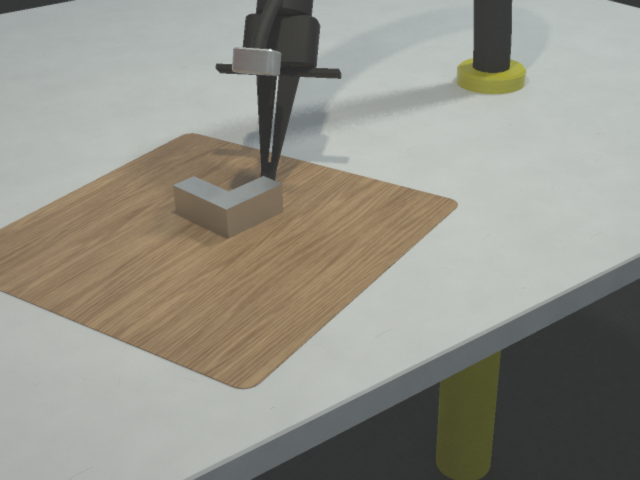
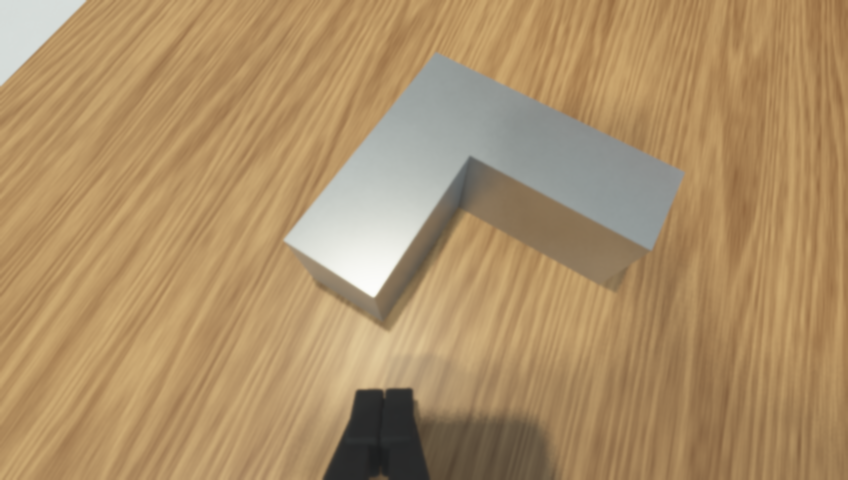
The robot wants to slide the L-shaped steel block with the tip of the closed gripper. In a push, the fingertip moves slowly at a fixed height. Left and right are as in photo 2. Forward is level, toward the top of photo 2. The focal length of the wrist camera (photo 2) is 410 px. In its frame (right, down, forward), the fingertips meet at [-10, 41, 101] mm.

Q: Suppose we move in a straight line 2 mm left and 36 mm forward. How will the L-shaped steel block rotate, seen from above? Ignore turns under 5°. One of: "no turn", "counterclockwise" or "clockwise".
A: clockwise

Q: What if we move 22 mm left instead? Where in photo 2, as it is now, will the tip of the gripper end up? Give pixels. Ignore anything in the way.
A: [295, 404]

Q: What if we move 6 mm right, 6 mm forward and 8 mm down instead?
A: [411, 382]
